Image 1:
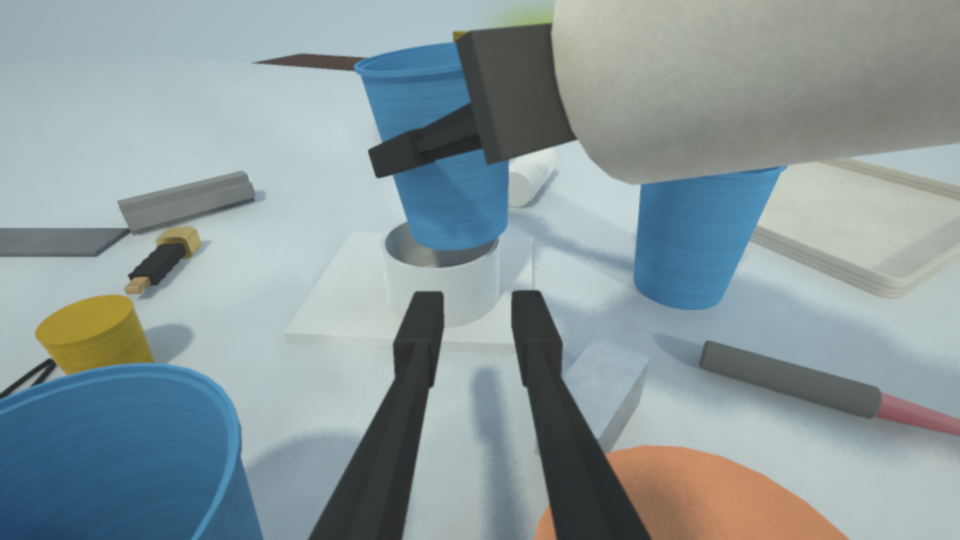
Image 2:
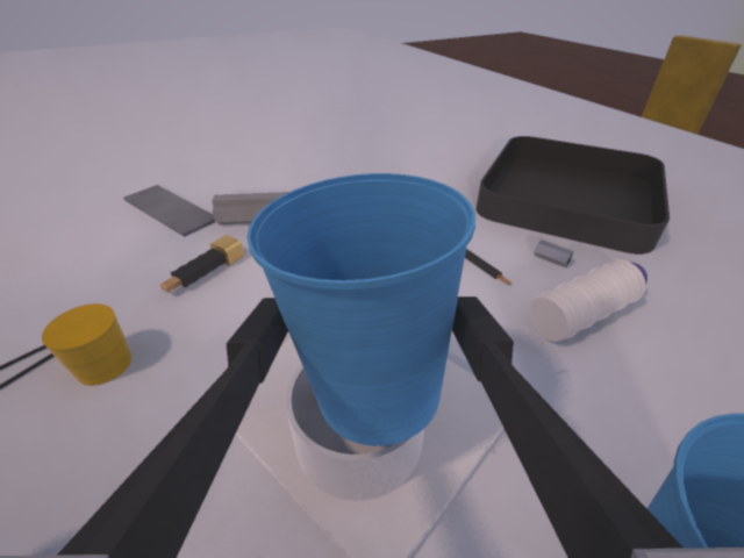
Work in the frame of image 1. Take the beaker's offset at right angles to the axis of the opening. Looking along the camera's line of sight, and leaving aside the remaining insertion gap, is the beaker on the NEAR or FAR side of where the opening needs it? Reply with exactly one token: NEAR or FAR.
FAR

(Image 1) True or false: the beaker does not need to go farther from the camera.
True

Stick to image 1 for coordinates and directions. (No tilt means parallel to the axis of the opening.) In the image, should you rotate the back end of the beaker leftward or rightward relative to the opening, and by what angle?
Rightward, 5°

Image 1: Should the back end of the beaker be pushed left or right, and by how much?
Right, 5°

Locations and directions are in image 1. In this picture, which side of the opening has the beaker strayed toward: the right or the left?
It has strayed toward the right.

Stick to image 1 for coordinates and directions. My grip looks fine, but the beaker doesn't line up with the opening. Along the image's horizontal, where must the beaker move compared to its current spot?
To the left of it.
